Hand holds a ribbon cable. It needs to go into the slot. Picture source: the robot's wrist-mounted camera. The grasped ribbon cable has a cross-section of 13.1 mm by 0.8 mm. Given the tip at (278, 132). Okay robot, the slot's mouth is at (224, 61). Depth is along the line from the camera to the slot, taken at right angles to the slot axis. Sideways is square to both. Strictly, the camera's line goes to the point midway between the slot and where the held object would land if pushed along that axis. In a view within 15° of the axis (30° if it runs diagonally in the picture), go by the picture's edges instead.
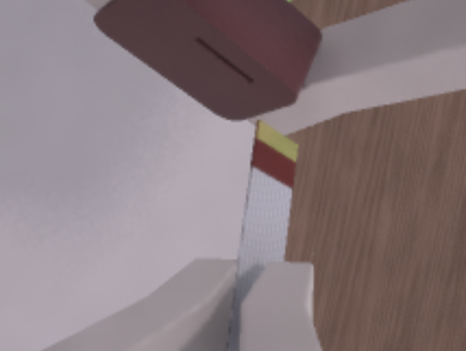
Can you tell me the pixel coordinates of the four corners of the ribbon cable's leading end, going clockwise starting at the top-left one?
(256, 120), (259, 119), (298, 144), (295, 145)

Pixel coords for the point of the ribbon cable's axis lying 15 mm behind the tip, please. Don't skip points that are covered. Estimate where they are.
(269, 202)

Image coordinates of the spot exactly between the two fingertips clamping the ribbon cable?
(253, 306)

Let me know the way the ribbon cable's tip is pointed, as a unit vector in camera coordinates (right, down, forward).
[0.04, -0.92, 0.40]

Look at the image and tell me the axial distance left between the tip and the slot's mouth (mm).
5.7

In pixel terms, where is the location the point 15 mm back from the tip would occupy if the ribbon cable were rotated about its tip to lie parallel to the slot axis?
(251, 196)

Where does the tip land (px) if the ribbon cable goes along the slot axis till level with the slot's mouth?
(287, 110)

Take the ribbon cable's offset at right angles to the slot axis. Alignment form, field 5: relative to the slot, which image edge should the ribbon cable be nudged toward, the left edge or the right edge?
Left edge

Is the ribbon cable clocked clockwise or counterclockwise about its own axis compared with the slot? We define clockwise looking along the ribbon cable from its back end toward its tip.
Clockwise

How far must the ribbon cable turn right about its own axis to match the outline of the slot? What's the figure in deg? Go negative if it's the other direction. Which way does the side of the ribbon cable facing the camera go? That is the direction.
-15

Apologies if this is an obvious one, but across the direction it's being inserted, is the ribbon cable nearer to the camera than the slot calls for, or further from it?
further

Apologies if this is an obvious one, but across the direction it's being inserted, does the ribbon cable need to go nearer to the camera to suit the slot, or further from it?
nearer

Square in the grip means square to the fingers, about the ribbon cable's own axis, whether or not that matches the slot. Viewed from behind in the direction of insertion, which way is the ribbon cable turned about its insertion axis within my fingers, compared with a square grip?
Anticlockwise

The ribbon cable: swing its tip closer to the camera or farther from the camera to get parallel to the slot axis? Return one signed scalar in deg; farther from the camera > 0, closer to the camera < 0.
+2

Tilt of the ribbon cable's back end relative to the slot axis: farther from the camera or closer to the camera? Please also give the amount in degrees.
2° farther

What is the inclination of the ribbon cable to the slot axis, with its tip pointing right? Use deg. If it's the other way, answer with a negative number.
-14

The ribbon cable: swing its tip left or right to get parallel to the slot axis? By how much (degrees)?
14° right

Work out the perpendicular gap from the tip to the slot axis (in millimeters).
16.9
